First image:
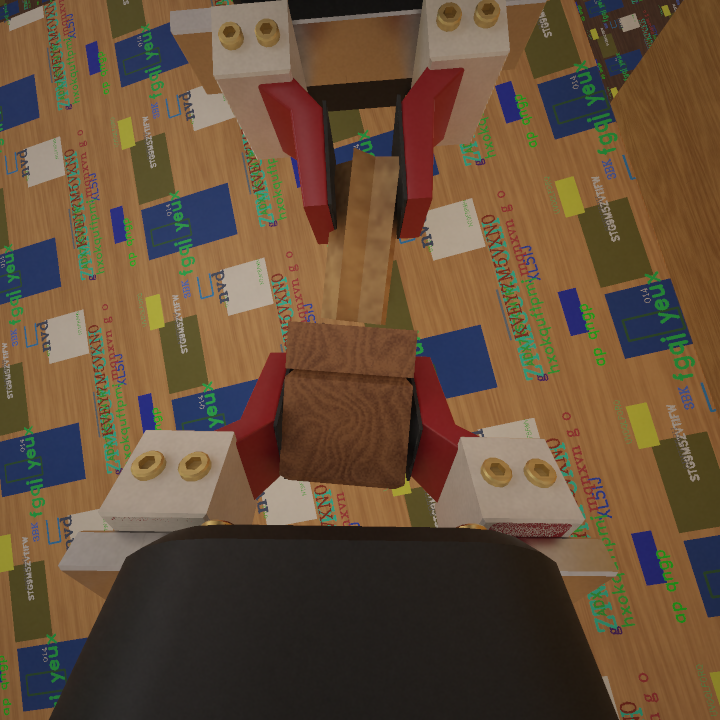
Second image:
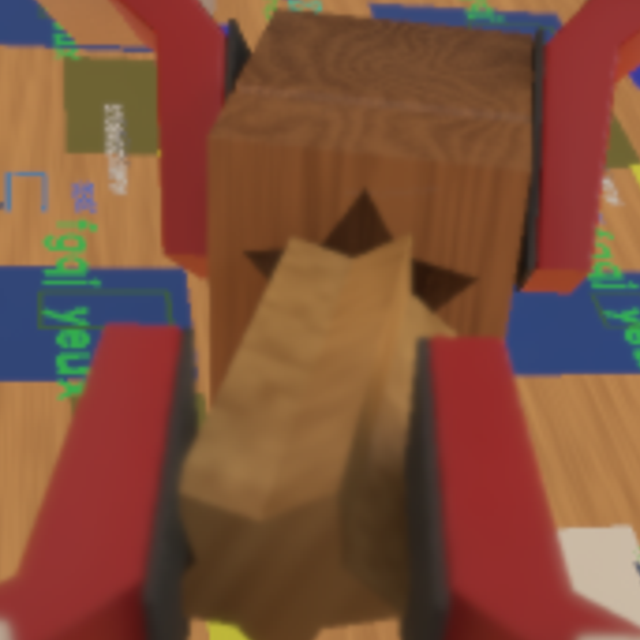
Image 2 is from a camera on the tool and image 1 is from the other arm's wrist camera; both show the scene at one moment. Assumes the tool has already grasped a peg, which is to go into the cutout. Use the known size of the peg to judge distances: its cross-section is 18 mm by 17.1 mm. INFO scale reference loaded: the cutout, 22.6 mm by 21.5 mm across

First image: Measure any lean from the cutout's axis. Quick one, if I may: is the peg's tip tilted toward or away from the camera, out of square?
Away
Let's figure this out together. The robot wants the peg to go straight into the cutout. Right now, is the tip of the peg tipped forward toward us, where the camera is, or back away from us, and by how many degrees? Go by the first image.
Back away from us, 3 degrees.
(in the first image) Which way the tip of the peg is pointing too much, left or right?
It points too much to the left.
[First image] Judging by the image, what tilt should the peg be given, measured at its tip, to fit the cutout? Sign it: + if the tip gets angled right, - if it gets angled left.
2°
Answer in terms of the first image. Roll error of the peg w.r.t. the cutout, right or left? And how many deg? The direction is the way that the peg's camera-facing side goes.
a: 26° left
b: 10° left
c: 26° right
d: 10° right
a
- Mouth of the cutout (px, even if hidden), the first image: [355, 327]
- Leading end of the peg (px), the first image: [354, 321]
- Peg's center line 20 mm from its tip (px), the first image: [363, 244]
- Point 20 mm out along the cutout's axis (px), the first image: [361, 251]
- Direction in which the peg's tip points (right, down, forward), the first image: [-0.11, 0.99, 0.12]
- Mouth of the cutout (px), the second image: [357, 298]
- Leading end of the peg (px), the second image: [359, 308]
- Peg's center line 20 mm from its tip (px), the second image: [321, 425]
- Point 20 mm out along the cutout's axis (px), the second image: [328, 423]
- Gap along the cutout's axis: 1.6 mm
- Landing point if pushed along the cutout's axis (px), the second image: [361, 299]
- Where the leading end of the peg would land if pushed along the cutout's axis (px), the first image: [354, 327]
